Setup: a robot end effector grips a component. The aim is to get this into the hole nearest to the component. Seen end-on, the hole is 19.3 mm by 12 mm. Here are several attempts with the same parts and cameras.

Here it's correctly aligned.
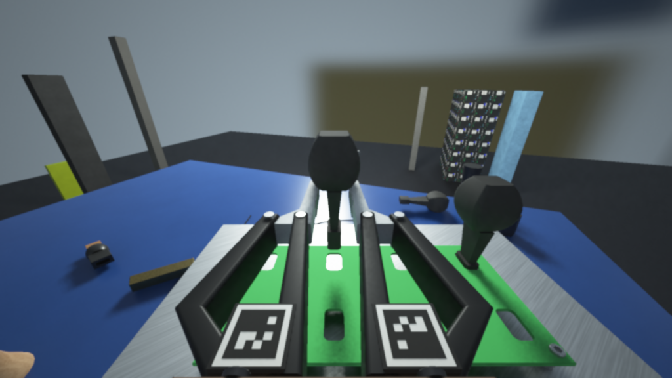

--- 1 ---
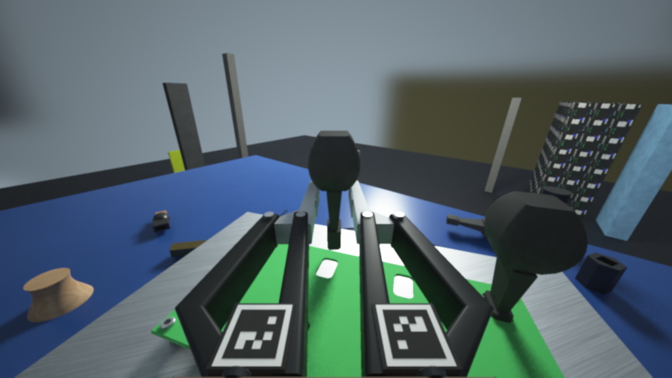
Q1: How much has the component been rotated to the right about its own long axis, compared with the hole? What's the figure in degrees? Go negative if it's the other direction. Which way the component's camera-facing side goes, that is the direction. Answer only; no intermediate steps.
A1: 18
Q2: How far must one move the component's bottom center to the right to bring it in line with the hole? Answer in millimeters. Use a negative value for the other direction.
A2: -5.0
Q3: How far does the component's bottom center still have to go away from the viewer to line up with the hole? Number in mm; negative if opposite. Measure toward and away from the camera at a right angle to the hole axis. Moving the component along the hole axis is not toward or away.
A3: -15.5
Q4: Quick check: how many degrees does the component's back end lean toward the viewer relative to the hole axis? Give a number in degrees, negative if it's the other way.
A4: 2
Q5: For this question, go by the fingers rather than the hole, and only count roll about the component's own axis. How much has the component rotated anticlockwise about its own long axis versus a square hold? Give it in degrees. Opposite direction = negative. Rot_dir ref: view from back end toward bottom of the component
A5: 0
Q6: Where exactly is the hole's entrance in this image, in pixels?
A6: (327, 267)
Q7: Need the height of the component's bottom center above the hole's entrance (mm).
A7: 9.8 mm

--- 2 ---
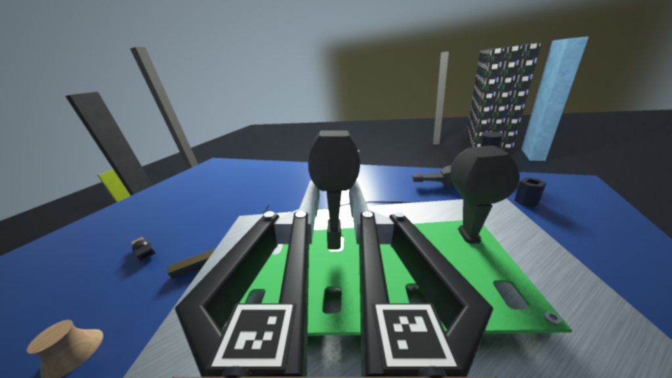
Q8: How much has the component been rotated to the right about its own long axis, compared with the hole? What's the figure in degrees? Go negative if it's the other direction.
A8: 4
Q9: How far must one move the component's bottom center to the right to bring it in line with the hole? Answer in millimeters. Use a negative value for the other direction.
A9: 1.6
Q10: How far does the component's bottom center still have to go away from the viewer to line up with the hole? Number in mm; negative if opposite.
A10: 13.0
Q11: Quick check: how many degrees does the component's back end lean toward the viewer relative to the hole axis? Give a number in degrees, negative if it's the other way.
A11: -3
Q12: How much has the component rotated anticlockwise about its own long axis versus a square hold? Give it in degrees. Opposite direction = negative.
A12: 0
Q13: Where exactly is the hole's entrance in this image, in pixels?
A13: (336, 242)
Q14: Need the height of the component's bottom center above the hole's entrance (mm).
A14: 12.1 mm

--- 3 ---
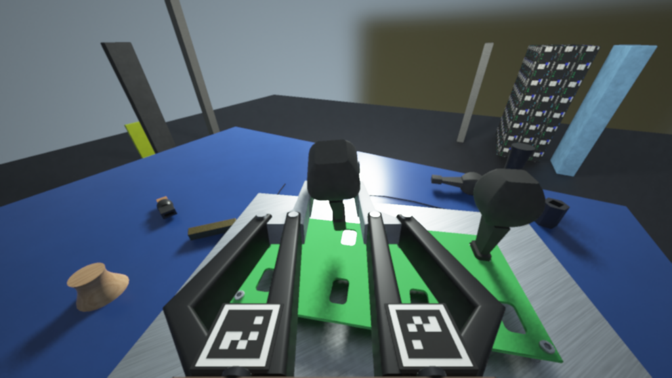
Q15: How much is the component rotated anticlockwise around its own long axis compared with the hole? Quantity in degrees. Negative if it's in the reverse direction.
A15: 10
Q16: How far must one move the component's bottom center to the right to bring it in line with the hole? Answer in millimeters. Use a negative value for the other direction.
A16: 7.8
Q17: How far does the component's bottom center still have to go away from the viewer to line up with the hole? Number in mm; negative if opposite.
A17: -0.8
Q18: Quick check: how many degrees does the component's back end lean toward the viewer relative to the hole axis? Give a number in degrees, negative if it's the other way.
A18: 21
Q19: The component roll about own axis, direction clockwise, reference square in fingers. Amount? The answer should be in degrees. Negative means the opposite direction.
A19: -1
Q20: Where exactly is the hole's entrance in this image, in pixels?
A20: (348, 236)
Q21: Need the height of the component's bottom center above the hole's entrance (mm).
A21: 16.3 mm
